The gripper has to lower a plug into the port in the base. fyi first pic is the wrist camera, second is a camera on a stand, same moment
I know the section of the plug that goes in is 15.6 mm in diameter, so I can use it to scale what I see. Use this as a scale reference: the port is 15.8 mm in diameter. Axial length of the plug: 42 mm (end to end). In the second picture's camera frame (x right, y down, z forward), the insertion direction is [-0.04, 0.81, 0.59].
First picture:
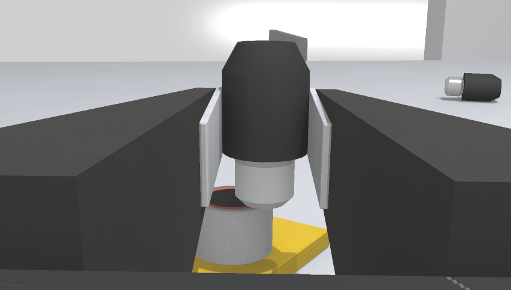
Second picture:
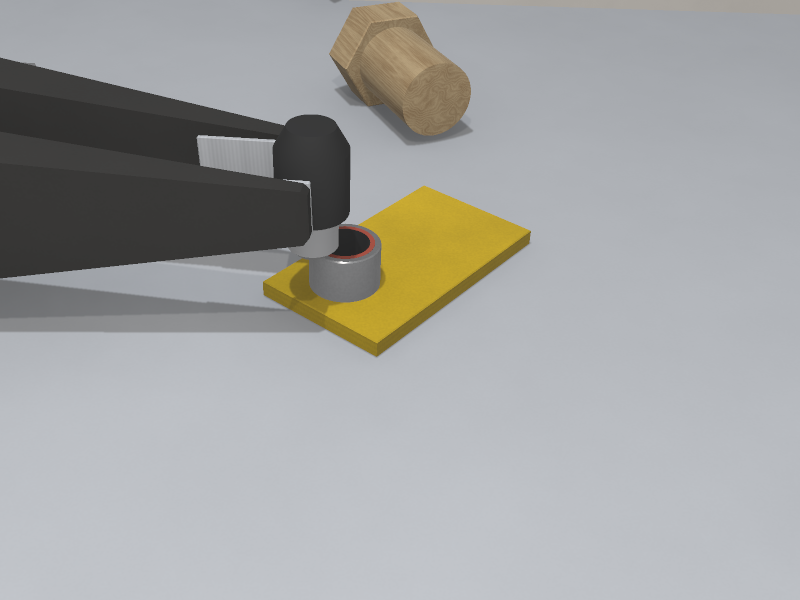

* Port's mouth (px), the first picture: (232, 197)
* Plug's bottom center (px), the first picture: (264, 202)
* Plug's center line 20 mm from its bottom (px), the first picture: (265, 128)
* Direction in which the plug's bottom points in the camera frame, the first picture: [-0.01, 0.97, 0.24]
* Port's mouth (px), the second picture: (345, 242)
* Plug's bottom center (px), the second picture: (313, 250)
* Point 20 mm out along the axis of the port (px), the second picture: (345, 186)
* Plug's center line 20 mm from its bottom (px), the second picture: (312, 193)
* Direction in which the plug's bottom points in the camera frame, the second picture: [-0.04, 0.81, 0.59]
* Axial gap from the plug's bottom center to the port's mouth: 1.8 mm
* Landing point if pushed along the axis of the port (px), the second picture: (313, 255)
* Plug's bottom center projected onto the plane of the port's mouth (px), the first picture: (264, 208)
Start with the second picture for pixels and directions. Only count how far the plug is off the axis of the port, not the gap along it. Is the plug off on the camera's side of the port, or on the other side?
the camera's side
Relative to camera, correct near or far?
Far
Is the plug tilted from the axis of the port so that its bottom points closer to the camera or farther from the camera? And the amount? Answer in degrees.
0°
